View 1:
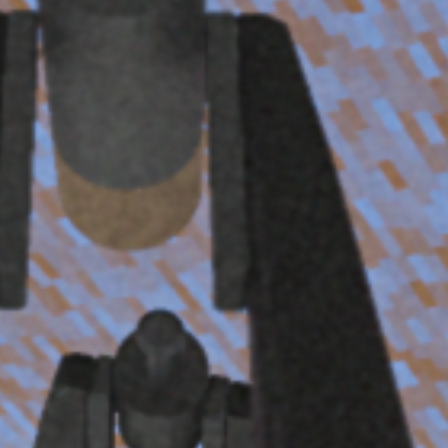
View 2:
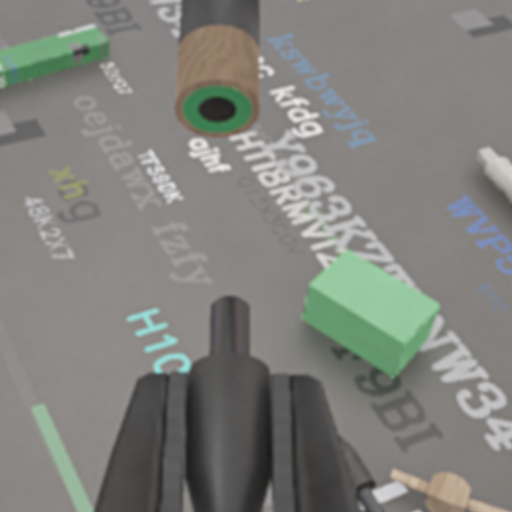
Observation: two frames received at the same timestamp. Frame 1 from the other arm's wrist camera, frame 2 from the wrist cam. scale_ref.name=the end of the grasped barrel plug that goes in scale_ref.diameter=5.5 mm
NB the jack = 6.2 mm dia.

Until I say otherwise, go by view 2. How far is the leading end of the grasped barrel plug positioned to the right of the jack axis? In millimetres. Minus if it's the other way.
2.4
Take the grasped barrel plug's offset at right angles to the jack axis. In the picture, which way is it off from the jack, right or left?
right
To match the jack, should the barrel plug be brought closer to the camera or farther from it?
Closer
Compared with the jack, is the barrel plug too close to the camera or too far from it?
Too far
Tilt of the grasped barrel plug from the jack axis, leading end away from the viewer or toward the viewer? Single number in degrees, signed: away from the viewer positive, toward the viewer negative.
0
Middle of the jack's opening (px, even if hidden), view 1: [129, 182]
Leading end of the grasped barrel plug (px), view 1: [160, 330]
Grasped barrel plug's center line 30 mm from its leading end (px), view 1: [162, 429]
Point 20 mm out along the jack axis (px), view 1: [134, 273]
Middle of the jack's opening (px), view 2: [217, 109]
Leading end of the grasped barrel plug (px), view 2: [230, 302]
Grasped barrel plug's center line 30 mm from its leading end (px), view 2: [227, 510]
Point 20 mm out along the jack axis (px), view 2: [214, 210]
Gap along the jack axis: 35.4 mm
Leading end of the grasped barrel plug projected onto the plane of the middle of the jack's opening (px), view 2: [232, 113]
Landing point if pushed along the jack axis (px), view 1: [157, 178]
